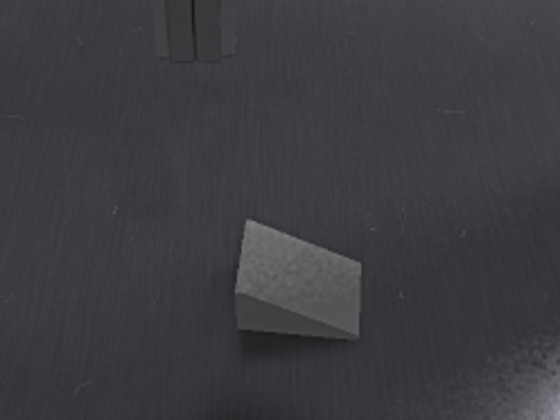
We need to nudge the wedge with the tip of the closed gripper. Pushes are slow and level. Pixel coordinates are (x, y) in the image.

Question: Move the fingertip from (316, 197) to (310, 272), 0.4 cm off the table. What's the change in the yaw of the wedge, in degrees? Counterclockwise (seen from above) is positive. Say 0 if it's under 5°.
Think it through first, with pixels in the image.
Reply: In the image, it goes mostly down.
The center of mass is at (285, 283). Projected to the push's height, it's at (285, 289).
The push's line passes right of the center of mass.
Pushing down, right of the center of mass, turns it clockwise.
Answer: -15
